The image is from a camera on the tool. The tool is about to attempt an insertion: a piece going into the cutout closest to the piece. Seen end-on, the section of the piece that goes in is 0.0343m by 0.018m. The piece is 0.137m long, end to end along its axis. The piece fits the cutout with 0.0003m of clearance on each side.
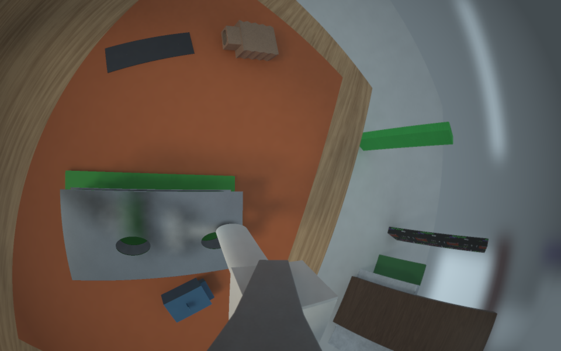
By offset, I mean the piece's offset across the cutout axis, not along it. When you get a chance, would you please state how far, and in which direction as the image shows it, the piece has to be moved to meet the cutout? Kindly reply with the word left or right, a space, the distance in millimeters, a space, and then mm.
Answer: left 15.8 mm

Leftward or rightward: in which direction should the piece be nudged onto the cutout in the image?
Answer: Leftward

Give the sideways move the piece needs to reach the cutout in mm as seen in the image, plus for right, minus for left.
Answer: -15.8 mm

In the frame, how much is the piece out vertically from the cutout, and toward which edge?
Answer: 8.8 mm, toward the top edge

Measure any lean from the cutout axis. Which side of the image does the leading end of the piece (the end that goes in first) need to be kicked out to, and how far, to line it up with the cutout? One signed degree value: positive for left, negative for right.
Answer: 11°

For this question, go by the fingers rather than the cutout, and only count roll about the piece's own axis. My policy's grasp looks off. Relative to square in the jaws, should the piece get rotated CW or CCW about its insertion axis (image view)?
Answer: CCW

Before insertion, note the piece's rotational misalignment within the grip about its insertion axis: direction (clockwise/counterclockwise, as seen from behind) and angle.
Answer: Clockwise, 4°

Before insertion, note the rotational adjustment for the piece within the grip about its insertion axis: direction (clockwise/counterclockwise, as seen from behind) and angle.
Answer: Counterclockwise, 4°

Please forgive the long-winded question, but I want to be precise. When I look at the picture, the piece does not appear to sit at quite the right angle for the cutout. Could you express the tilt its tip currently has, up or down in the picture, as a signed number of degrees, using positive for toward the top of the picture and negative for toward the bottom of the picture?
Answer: +12°

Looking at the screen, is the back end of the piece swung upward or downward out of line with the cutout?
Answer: downward

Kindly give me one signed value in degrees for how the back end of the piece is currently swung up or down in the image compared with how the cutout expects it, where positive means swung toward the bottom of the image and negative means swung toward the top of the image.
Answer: +12°
